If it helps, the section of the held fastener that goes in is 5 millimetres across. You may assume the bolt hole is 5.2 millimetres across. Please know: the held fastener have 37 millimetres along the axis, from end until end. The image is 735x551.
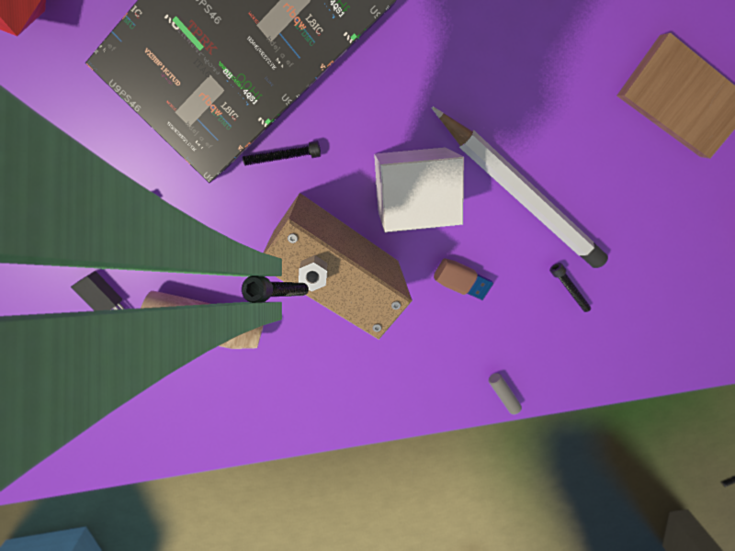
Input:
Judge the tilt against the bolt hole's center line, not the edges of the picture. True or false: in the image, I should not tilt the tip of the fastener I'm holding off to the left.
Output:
False
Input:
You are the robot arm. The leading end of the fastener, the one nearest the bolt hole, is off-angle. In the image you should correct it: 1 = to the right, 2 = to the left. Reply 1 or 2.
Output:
2
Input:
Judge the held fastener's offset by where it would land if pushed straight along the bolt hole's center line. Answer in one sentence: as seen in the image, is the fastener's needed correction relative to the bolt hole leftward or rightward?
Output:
Its needed correction is rightward.
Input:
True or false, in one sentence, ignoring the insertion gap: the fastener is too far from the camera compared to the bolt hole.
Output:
False, it is not too far from the camera.
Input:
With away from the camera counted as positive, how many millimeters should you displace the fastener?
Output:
1 mm
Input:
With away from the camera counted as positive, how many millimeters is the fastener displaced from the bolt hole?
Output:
-1 mm
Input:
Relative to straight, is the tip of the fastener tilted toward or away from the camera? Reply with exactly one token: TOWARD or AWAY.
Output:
AWAY
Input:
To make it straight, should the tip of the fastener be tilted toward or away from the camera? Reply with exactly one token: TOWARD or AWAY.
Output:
TOWARD
